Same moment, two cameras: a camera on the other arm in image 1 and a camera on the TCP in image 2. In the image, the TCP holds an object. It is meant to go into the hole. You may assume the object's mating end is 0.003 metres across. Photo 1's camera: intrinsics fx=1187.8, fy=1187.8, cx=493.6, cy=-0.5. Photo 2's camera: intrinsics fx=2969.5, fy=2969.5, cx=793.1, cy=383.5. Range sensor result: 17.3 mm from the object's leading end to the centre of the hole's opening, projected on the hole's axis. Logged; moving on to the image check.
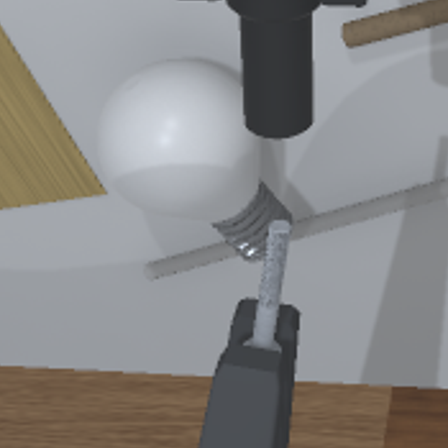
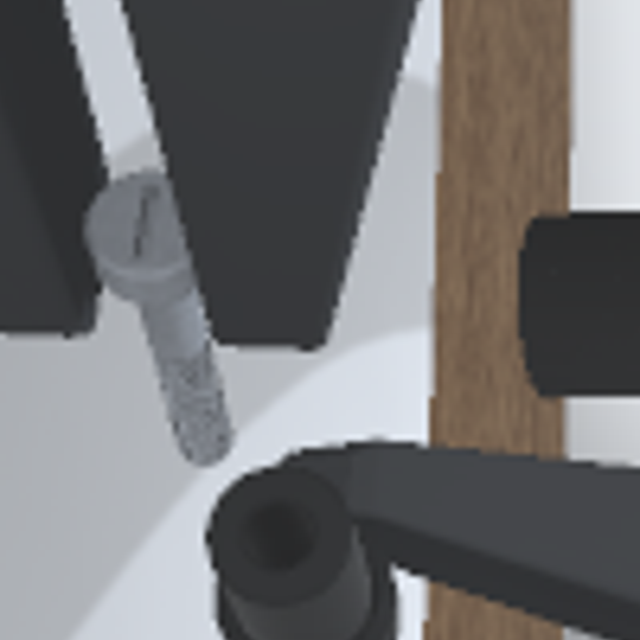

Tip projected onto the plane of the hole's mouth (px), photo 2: (241,520)
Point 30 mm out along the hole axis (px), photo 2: (219,390)
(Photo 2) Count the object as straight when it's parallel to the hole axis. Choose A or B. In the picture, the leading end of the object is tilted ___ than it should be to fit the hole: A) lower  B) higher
A
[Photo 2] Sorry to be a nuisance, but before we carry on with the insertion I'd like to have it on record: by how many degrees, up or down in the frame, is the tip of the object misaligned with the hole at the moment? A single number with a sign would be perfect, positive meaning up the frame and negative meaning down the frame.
-9°
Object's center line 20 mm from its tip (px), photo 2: (159,269)
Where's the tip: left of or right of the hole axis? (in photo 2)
Left
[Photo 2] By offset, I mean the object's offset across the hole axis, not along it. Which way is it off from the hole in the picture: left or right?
Left
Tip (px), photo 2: (206,442)
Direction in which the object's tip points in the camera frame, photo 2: [-0.07, 0.43, 0.90]
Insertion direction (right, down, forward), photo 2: [-0.07, 0.28, 0.96]
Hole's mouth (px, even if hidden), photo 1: (279,122)
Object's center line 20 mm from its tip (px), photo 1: (262,340)
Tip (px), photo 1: (280,225)
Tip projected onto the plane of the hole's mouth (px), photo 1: (277,113)
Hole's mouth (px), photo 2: (279,534)
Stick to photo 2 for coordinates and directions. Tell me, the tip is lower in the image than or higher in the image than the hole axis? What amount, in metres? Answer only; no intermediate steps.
Higher, 0.001 m
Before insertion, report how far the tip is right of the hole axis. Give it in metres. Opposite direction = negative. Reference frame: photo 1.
0.000
